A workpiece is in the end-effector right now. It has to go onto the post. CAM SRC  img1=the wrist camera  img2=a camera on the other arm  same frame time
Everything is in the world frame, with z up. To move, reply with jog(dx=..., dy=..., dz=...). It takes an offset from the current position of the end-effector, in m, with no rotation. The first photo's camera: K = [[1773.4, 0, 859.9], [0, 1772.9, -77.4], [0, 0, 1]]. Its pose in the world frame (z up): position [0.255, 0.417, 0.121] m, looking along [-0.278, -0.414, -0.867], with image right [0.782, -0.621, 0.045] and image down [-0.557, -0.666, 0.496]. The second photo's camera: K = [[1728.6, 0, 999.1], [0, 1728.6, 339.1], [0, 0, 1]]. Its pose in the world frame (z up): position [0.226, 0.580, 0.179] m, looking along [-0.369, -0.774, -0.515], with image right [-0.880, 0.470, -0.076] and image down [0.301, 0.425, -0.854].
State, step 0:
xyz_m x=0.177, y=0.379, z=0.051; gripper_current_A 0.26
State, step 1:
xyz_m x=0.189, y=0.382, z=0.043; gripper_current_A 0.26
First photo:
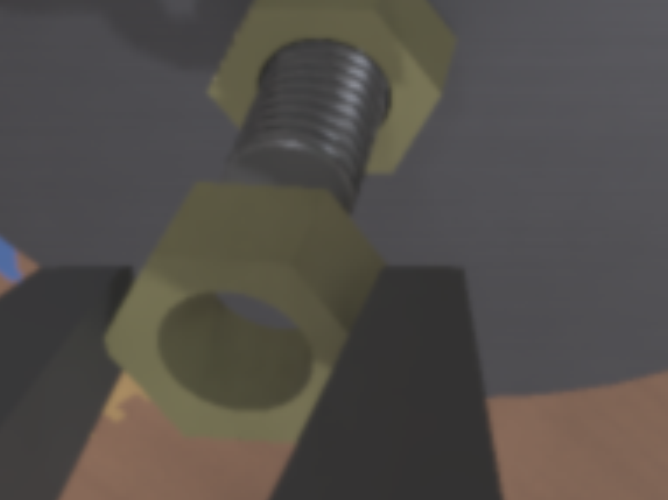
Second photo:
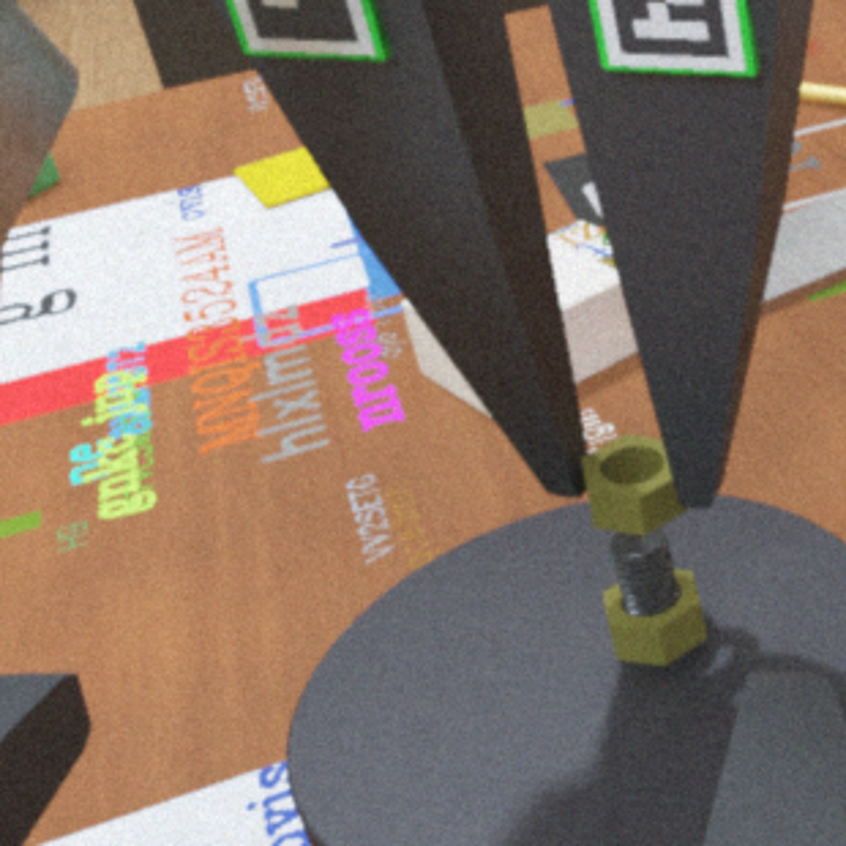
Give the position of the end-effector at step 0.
x=0.177, y=0.379, z=0.051
